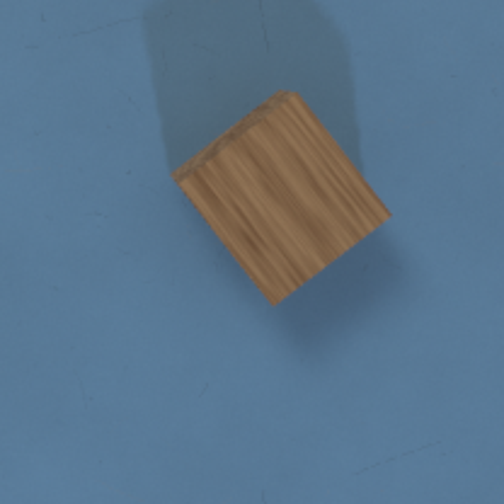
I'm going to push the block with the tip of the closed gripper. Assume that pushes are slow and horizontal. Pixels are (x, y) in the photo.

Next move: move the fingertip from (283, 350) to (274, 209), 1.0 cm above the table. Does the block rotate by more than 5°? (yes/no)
yes
